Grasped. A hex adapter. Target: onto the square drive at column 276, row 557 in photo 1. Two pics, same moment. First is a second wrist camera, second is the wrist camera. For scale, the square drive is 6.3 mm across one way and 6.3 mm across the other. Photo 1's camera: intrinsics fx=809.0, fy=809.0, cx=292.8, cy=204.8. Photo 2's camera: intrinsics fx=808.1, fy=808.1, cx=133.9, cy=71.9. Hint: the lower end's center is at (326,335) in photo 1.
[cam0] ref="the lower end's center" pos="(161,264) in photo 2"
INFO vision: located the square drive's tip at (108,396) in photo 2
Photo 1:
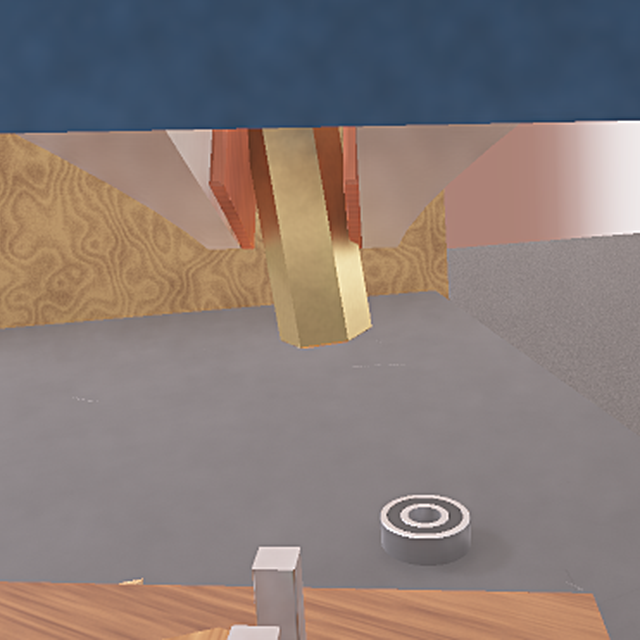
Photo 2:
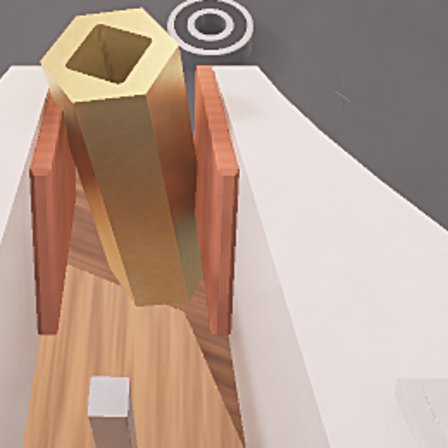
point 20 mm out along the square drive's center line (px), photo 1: (267,428)
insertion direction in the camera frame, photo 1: [0.07, 0.99, 0.10]
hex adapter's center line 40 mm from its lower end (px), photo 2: (110,59)
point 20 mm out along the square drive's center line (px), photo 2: (99,341)
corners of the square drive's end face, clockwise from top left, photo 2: (90,376), (129,377), (127,417), (87,416)
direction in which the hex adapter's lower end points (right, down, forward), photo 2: [0.15, 0.68, 0.72]
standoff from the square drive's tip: 32.3 mm
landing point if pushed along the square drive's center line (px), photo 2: (165,365)
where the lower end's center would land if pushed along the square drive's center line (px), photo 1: (339,540)
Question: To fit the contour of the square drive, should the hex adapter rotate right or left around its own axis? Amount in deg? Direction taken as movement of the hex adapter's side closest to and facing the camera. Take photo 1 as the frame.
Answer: right, 26°
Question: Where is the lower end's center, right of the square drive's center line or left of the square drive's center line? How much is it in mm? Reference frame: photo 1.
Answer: right, 9.6 mm
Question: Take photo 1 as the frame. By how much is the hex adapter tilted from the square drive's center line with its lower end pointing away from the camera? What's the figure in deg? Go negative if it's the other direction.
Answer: -1
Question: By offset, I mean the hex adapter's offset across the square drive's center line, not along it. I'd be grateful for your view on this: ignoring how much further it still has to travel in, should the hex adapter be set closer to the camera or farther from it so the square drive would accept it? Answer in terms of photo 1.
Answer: closer
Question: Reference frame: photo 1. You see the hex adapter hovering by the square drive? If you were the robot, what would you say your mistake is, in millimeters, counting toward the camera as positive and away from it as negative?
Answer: -3.9 mm
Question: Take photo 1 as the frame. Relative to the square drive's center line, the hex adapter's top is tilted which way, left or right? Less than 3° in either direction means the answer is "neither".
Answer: left
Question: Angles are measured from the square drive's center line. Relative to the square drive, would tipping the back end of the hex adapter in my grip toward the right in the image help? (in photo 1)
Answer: Yes
